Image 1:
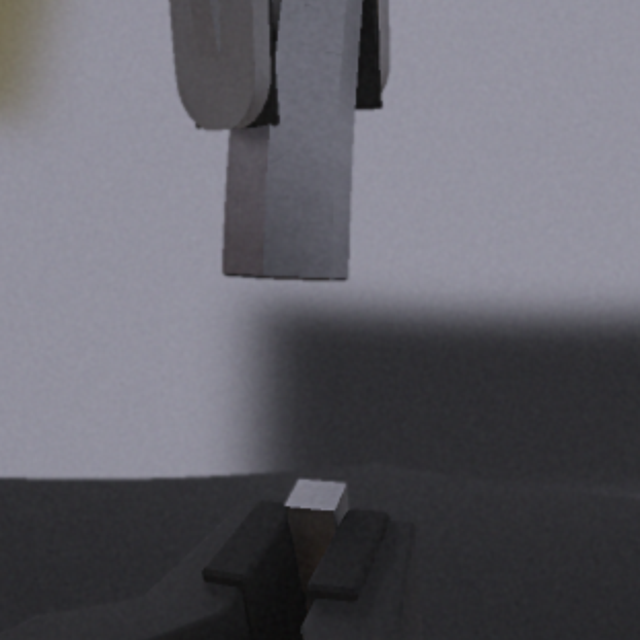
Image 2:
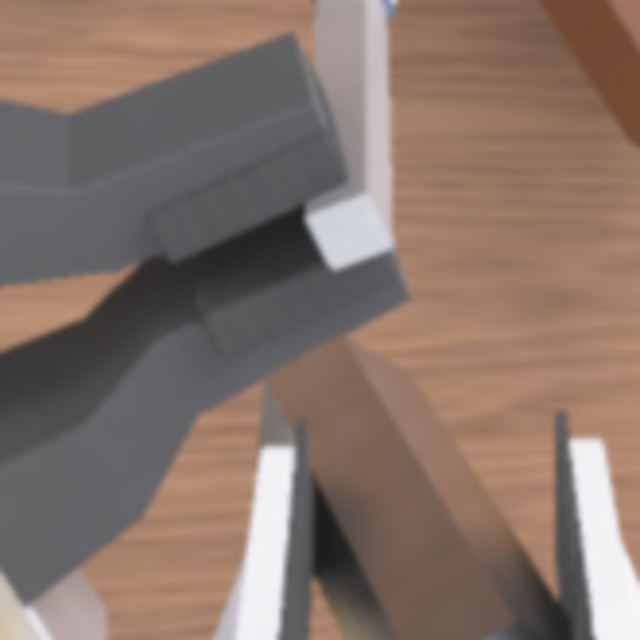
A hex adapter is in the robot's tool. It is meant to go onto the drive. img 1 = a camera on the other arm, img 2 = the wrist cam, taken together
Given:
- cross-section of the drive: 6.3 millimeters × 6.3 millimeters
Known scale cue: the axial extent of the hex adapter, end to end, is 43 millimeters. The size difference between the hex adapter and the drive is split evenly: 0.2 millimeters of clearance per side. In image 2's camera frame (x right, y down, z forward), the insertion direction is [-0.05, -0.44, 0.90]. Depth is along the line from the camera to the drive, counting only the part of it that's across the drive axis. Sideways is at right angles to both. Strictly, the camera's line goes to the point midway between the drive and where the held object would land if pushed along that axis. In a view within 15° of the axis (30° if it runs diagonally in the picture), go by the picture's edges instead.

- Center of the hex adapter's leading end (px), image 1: (286, 278)
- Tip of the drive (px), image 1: (316, 494)
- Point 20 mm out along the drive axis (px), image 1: (297, 346)
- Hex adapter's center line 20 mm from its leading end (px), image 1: (295, 96)
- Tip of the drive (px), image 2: (350, 232)
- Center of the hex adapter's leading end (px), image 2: (332, 411)
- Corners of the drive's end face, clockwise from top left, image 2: (305, 216), (367, 192), (394, 247), (332, 270)
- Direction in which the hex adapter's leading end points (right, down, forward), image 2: [-0.31, -0.33, 0.89]
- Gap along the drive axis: 28.5 mm
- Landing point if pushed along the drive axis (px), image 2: (335, 237)
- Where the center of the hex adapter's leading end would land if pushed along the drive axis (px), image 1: (313, 500)
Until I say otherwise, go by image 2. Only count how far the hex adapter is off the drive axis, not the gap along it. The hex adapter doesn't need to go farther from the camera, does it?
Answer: No, it doesn't.
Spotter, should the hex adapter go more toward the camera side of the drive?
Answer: Yes
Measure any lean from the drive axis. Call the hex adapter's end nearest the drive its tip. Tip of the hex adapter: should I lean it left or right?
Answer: Right.
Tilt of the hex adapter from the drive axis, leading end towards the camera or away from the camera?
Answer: Away
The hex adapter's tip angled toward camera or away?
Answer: away
